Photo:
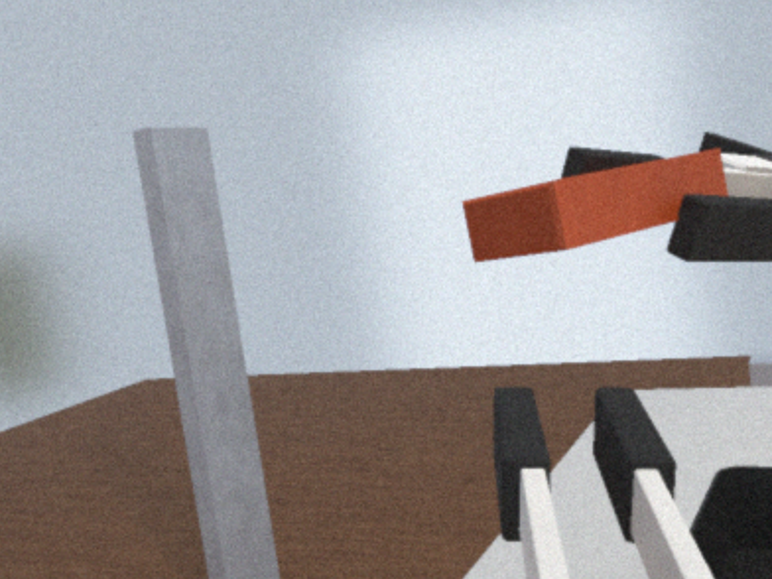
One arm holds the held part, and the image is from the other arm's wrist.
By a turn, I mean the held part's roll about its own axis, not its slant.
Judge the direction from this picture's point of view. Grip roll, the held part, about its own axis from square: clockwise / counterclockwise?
Counterclockwise
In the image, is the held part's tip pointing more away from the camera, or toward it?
Toward
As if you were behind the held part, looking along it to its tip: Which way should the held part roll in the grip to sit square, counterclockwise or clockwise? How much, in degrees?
26° counterclockwise
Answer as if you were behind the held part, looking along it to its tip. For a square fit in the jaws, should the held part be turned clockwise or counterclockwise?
Counterclockwise
